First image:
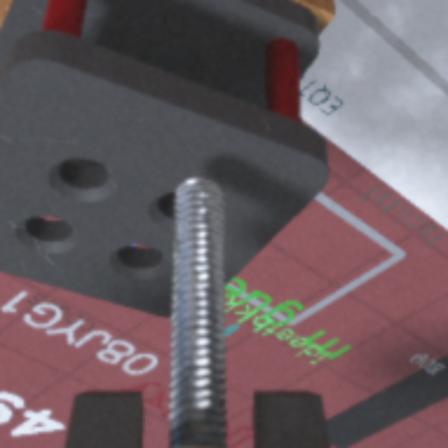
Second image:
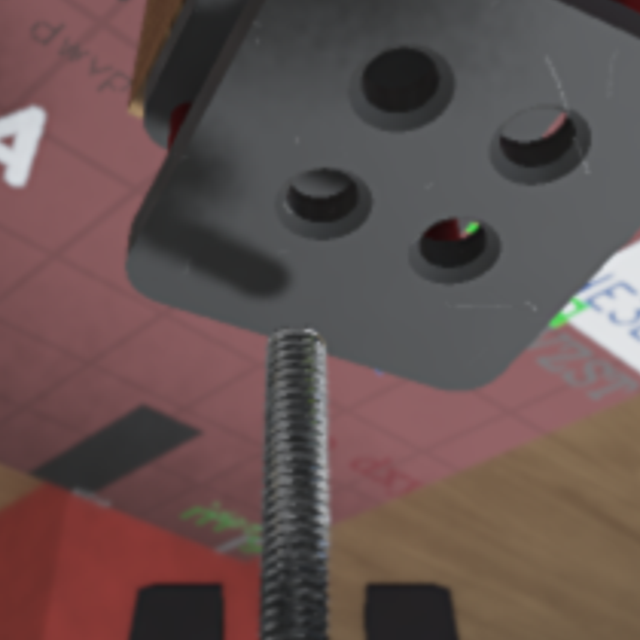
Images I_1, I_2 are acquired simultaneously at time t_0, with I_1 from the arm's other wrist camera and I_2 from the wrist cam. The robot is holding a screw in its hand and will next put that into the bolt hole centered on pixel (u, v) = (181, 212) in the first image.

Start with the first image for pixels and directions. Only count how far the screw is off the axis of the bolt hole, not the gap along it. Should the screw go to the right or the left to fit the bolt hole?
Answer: It should go to the left.

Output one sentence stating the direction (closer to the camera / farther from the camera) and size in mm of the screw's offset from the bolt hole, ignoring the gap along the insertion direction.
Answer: The screw is 12.7 mm closer to the camera.

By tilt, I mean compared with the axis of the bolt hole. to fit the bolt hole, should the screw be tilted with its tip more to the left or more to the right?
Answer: right

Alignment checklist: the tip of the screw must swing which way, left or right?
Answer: right

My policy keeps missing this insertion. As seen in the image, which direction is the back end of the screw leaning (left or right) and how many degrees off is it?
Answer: Right, 2 degrees

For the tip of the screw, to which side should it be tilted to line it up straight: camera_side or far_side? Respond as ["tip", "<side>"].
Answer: ["tip", "camera_side"]

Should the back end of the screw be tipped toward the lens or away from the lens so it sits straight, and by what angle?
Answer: Away from the lens, 2°

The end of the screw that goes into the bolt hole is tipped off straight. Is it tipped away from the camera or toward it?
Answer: away
